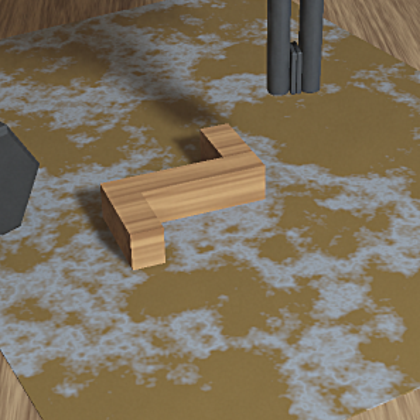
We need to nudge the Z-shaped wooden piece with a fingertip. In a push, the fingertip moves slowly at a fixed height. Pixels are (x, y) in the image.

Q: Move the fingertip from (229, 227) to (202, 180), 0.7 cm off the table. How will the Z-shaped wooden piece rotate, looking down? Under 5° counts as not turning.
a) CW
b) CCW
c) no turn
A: b

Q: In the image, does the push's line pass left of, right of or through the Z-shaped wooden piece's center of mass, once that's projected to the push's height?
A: Right of it

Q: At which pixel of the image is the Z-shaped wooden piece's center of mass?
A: (183, 191)
